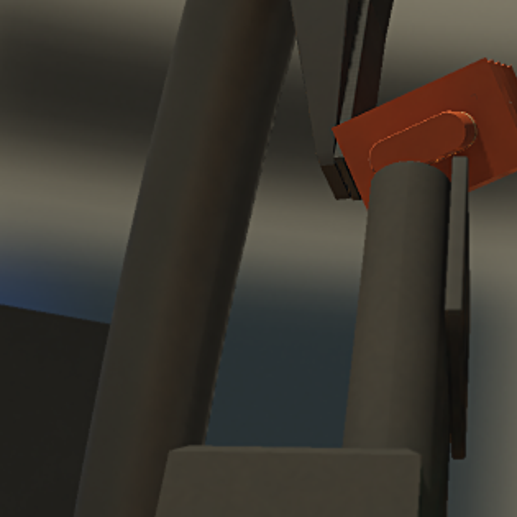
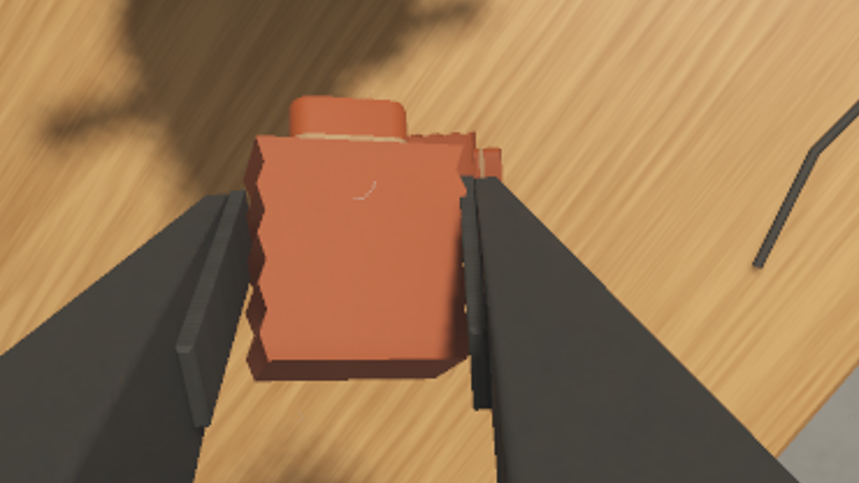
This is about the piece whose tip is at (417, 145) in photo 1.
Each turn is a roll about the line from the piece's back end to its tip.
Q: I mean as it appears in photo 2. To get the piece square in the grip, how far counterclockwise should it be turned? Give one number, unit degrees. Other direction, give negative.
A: 17.3
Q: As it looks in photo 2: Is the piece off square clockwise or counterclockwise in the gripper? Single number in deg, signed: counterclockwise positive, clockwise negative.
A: -17.3
